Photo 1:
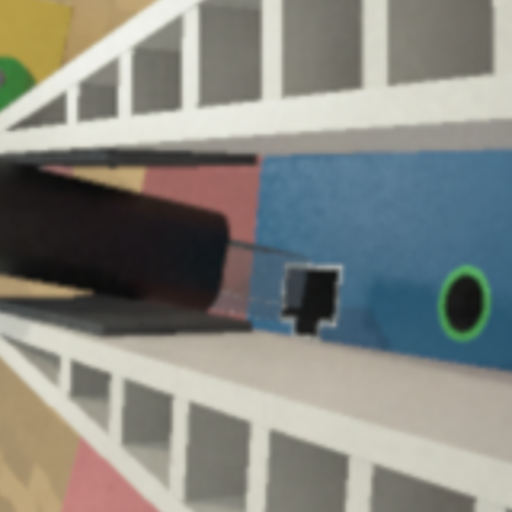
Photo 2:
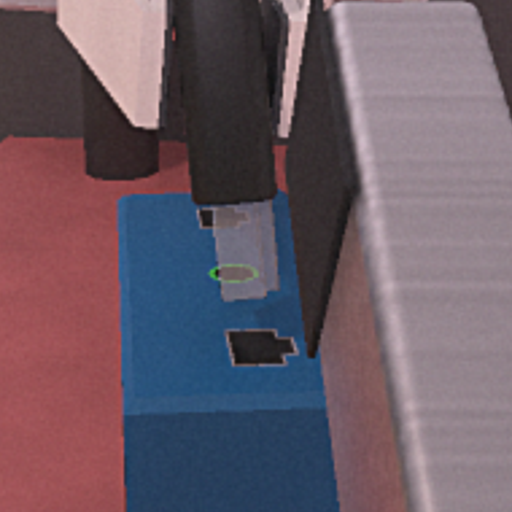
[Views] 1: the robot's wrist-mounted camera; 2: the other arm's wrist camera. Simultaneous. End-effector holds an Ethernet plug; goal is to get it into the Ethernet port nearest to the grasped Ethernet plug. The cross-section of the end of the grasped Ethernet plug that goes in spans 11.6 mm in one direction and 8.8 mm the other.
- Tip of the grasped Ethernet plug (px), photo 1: (276, 278)
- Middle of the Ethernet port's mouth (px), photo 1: (310, 294)
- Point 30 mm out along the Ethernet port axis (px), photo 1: (120, 273)
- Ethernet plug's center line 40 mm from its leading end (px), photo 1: (19, 223)
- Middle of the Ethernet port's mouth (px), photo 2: (254, 347)
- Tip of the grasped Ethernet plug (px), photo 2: (242, 289)
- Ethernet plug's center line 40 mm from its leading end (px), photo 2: (217, 30)
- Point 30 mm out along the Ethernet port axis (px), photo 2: (252, 158)
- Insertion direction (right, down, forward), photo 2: [0.05, 0.96, 0.27]
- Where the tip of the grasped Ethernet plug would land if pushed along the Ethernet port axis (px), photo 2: (243, 338)
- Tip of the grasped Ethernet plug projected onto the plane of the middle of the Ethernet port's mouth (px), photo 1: (324, 284)
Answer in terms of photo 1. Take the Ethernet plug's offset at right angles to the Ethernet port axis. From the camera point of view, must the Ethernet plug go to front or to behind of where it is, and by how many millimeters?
To behind, 3 mm
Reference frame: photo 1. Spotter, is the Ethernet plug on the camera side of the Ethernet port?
Yes
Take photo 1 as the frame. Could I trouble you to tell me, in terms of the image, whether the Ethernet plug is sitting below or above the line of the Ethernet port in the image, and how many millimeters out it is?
Above, 2 mm
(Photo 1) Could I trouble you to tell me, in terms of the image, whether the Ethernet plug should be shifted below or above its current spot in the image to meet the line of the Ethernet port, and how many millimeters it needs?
Below, 2 mm
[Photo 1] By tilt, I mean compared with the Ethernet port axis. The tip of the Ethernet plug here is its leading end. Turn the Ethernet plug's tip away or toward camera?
toward
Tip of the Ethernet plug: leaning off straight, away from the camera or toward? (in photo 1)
Away
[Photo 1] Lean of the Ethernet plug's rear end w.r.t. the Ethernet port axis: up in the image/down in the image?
Up
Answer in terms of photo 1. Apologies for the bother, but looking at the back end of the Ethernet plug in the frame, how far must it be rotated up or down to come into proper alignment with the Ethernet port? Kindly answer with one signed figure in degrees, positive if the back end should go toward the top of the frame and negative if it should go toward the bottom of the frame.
-4°
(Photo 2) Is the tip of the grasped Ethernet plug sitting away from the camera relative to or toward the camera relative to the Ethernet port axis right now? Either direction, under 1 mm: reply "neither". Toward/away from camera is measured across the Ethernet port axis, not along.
Away
